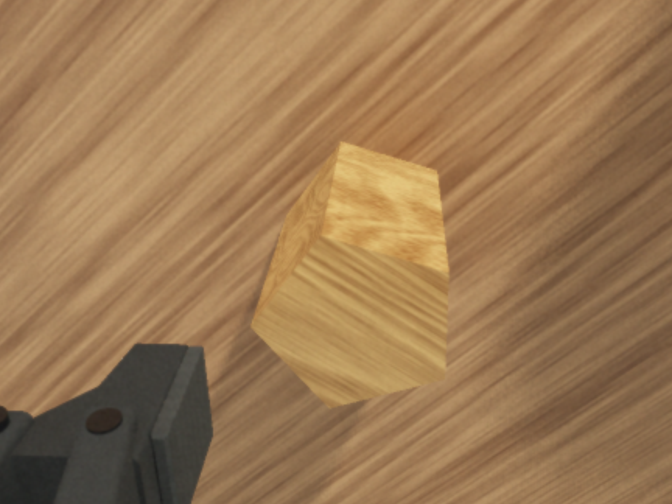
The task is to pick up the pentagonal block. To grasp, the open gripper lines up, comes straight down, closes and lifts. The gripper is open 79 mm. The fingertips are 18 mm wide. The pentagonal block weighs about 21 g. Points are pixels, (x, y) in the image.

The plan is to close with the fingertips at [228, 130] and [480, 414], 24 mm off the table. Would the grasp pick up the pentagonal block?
Yes.
